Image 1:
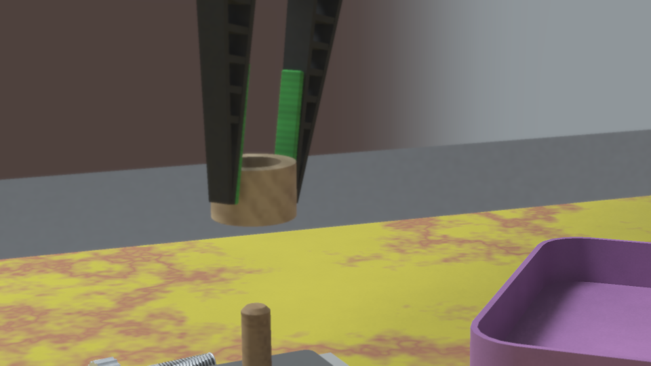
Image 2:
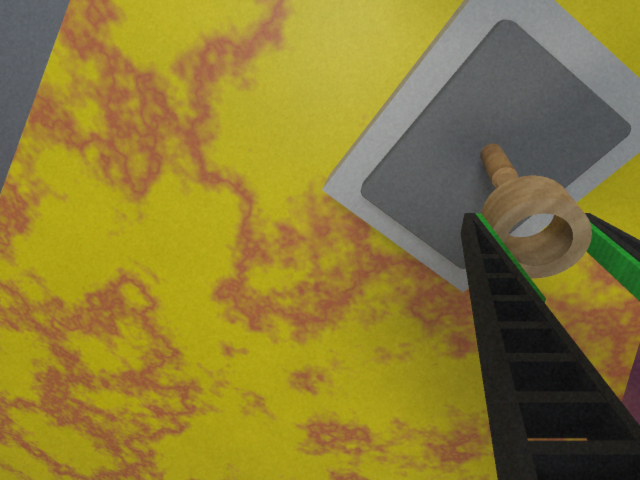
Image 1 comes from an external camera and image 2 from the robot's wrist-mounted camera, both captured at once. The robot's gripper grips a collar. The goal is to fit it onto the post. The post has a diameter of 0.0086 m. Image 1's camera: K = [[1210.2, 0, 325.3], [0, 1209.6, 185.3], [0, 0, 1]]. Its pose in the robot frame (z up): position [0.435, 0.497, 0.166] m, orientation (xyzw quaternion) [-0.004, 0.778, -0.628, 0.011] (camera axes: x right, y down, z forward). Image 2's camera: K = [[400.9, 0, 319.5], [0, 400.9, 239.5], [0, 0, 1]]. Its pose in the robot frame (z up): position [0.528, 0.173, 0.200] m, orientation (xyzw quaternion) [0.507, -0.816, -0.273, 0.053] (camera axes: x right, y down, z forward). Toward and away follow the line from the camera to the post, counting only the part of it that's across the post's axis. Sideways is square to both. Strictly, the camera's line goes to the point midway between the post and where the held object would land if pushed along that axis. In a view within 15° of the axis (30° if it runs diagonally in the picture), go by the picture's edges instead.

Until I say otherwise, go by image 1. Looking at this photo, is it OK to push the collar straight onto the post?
Yes. It's lined up and straight, so guide it straight on.
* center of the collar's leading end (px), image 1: [254, 216]
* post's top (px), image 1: [255, 305]
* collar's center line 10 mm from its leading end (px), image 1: [253, 181]
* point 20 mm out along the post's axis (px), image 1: [253, 238]
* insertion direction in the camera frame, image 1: [0.01, 0.98, 0.21]
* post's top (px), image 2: [505, 180]
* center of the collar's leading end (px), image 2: [524, 213]
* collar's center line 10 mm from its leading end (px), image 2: [533, 230]
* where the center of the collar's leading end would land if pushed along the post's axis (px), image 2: [506, 180]
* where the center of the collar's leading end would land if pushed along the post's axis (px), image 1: [256, 305]
